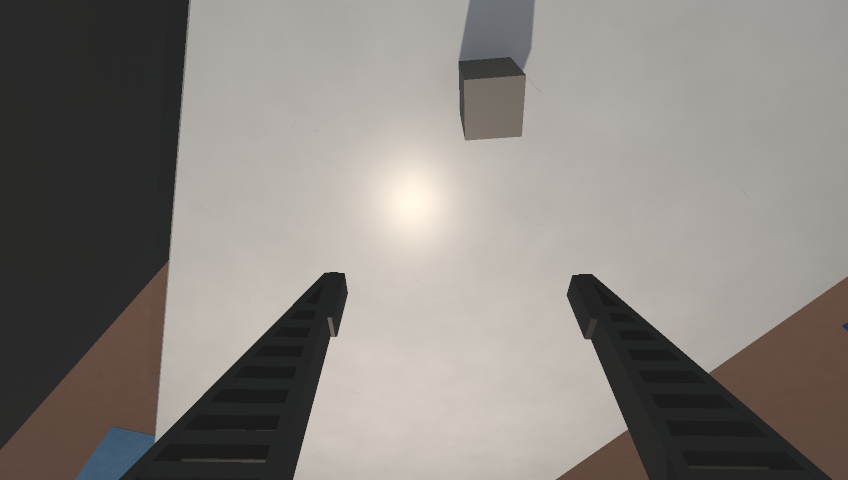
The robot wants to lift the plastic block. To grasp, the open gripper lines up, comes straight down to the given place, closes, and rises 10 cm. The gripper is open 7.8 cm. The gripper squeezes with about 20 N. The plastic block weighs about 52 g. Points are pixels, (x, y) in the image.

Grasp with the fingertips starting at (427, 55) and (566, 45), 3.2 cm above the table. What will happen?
The fingers miss it, and close on air.
